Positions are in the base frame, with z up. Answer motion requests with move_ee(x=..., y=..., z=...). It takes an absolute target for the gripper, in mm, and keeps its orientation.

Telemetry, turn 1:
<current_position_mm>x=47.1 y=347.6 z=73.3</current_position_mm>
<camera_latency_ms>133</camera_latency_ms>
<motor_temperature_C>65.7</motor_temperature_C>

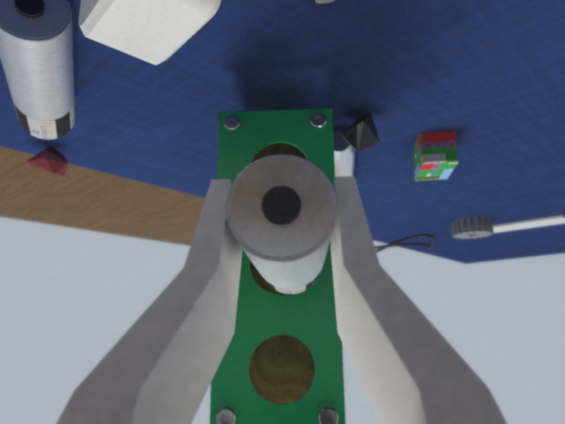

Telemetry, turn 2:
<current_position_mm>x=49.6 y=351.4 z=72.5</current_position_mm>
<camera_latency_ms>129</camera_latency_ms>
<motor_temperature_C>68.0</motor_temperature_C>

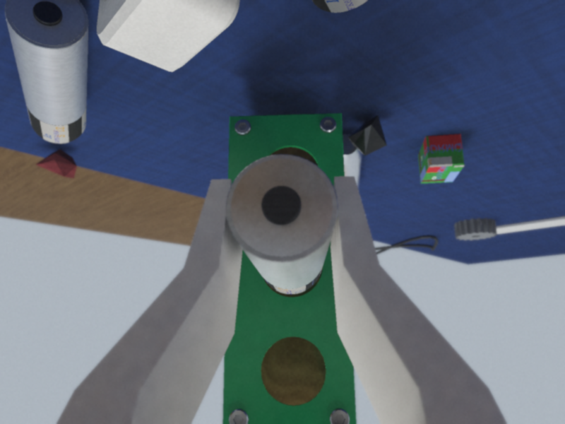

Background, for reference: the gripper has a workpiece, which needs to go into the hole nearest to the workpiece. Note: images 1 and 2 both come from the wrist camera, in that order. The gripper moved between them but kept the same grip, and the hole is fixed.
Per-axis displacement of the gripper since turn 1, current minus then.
x=2.5 y=3.8 z=-0.8
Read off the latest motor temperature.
68.0 C
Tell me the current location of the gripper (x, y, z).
x=49.6 y=351.4 z=72.5
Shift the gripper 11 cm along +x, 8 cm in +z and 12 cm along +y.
move_ee(x=159.6, y=471.4, z=152.5)
